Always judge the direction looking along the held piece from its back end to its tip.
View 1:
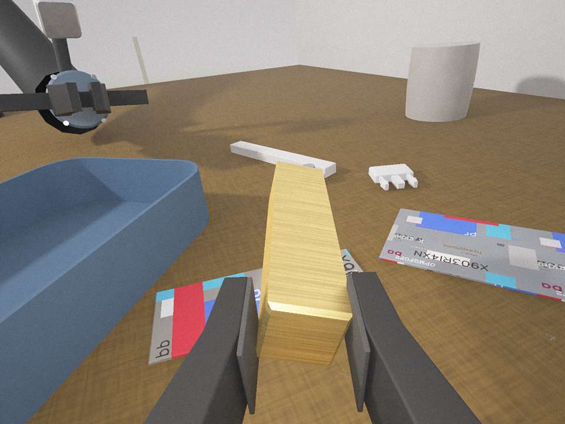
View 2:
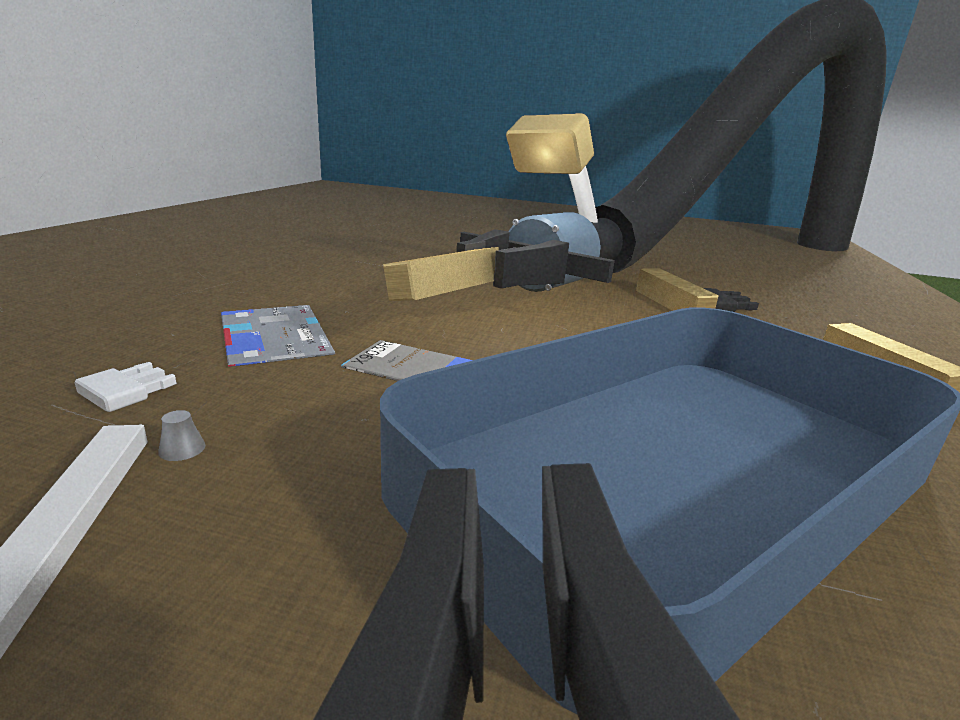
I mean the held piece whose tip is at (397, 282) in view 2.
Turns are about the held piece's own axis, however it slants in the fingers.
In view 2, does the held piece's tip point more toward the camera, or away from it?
Toward
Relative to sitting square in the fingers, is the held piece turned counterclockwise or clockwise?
Clockwise
